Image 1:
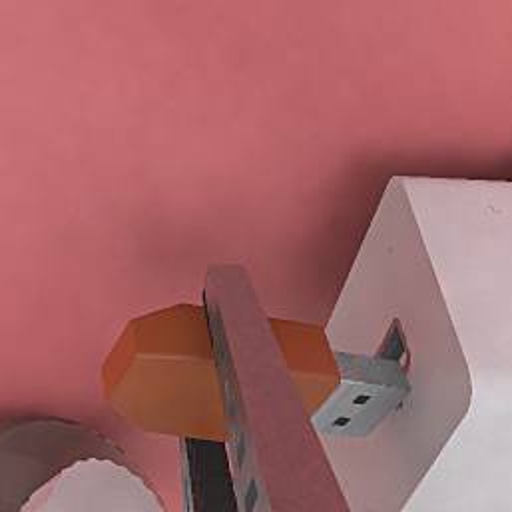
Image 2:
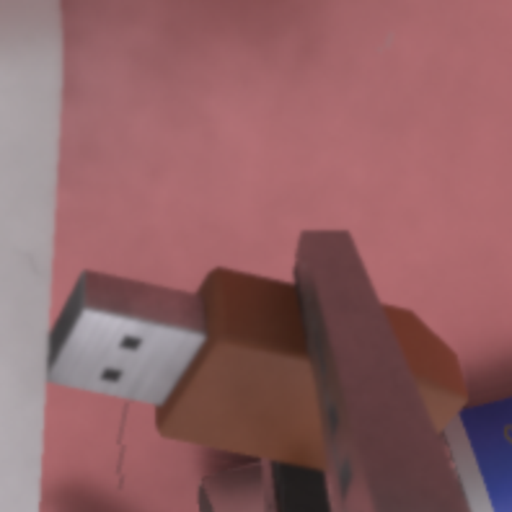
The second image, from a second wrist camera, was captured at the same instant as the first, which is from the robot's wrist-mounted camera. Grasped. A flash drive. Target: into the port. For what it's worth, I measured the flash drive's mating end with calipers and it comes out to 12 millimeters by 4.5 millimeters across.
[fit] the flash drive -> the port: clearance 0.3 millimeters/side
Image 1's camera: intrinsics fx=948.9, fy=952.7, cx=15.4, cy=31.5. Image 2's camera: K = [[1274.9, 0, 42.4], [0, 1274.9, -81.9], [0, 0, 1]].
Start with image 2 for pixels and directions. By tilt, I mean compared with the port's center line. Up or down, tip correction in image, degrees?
Down 12.6°
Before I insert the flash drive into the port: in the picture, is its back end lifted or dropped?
Dropped
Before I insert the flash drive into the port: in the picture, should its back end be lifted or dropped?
Lifted
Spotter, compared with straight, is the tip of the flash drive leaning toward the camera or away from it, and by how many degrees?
Toward the camera, 9.8°
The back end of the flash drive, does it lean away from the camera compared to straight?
Yes
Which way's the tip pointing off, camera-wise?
Toward the camera.
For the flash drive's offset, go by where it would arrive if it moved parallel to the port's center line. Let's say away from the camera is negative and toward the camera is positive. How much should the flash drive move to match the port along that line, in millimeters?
-3.0 mm
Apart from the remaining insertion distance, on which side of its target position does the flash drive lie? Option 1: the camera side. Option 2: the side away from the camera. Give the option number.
1
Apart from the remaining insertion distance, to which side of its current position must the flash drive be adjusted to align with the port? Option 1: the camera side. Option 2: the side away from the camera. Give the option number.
2
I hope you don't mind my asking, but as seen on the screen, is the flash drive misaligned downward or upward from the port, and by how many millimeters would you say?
Downward, 4.5 mm
